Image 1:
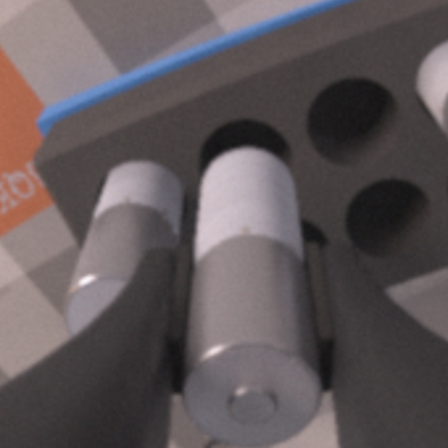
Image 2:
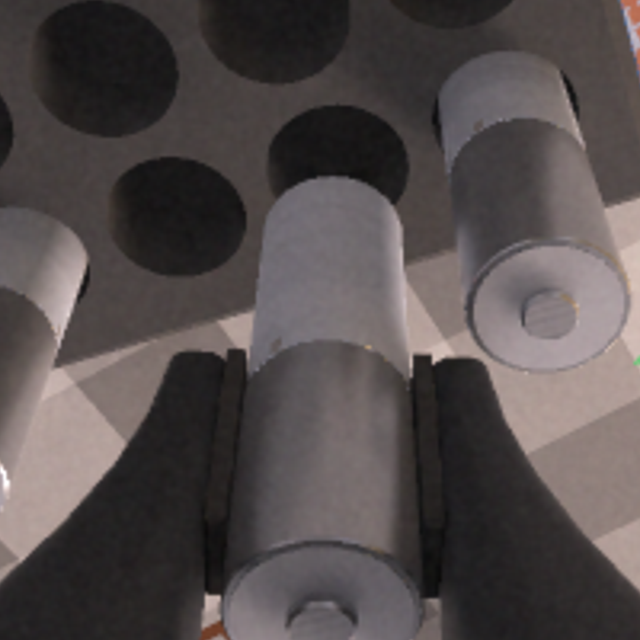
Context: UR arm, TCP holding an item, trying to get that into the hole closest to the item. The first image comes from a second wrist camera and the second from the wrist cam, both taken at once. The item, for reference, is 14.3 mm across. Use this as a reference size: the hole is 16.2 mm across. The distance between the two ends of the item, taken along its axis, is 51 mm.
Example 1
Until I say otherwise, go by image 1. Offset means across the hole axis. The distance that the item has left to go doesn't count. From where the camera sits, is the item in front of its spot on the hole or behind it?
in front
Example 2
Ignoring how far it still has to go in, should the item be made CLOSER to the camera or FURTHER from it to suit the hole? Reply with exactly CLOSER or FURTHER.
FURTHER
